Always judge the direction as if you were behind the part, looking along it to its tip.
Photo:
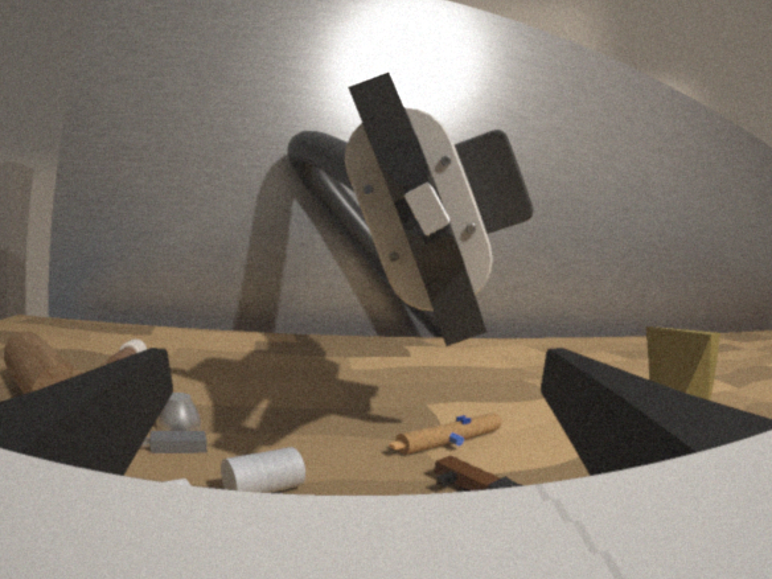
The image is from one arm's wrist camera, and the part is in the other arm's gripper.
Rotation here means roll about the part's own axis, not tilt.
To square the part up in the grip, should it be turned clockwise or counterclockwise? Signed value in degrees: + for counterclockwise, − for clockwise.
8
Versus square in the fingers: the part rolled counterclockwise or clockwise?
clockwise
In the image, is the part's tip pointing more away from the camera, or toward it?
toward
